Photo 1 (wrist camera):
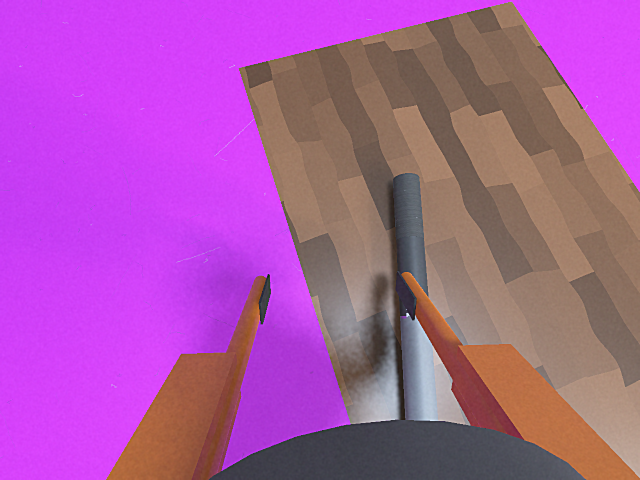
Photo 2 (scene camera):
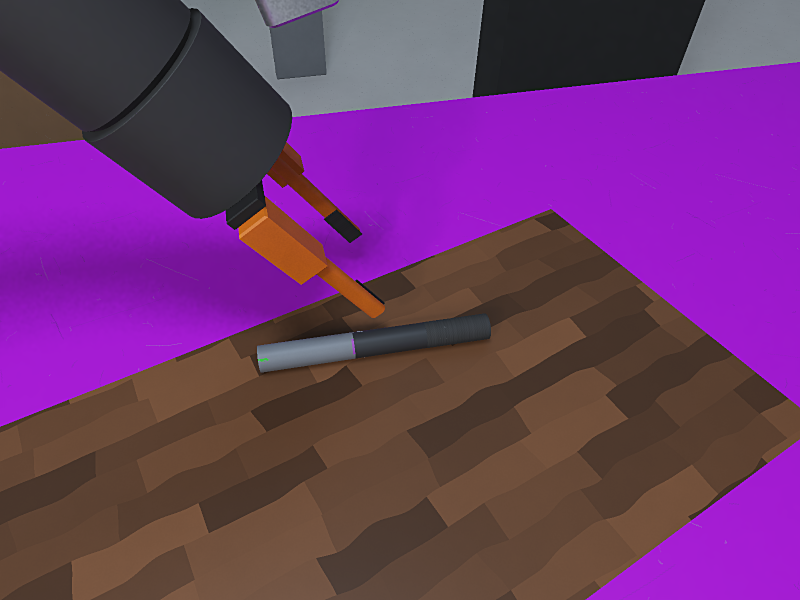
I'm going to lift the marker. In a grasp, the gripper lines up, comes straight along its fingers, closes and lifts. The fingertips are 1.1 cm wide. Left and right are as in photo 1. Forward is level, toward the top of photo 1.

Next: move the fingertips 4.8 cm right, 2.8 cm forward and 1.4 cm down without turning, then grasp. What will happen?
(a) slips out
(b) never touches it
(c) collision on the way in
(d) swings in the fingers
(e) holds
e

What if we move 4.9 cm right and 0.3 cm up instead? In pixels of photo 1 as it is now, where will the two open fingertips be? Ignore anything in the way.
(367, 283) and (493, 279)

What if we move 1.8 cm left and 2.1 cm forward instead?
(239, 244) and (360, 241)
